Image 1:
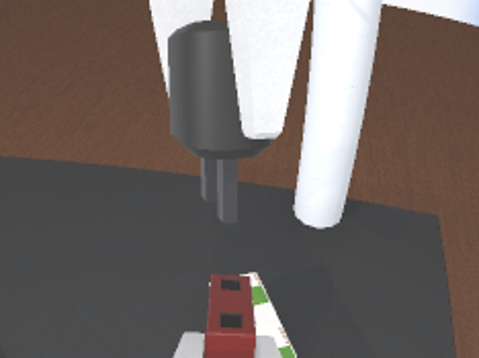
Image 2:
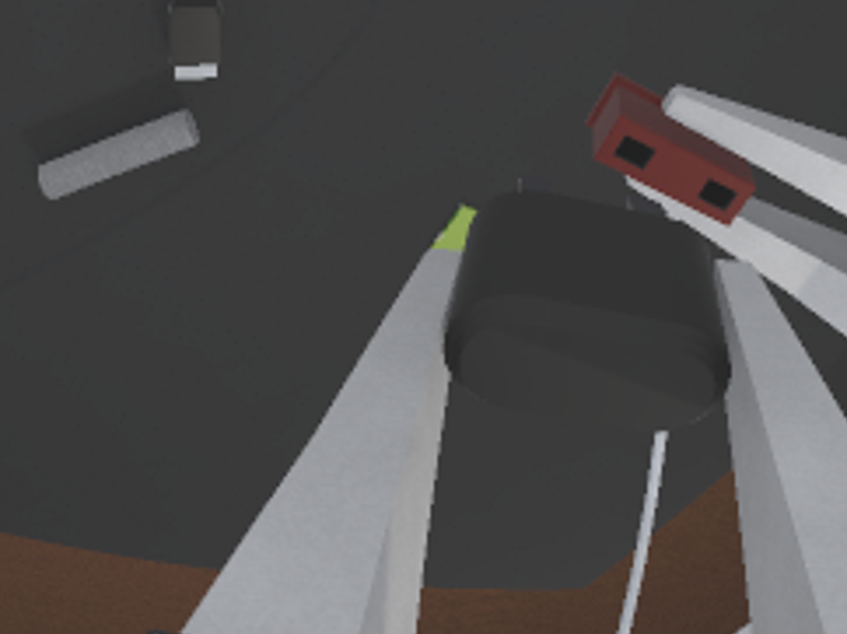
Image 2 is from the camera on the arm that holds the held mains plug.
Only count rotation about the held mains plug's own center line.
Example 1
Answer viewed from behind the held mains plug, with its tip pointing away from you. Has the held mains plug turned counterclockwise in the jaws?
No
